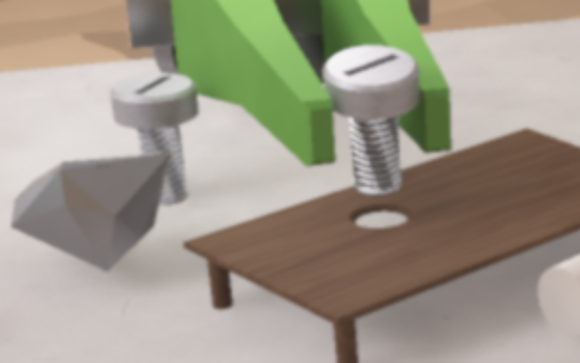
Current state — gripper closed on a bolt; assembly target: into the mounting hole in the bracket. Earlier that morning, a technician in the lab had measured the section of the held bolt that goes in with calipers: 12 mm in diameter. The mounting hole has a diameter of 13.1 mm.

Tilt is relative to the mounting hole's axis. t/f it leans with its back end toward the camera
true

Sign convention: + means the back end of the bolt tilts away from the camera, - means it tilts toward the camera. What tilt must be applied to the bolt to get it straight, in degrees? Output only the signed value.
+9.2

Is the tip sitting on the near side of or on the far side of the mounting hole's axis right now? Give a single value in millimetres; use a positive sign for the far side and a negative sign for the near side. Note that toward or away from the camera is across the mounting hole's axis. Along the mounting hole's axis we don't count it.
+1.1

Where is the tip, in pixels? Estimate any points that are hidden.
(377, 185)

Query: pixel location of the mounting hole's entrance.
(380, 215)

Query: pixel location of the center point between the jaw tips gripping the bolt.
(380, 129)

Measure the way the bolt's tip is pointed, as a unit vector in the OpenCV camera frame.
[-0.07, 0.84, 0.54]

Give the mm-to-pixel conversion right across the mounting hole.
4.0

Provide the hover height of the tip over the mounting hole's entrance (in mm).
7.8

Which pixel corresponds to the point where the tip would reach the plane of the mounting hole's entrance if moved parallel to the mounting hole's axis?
(379, 213)

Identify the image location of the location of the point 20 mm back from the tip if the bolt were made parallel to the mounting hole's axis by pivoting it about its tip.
(372, 109)

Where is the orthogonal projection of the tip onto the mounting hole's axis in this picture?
(378, 186)
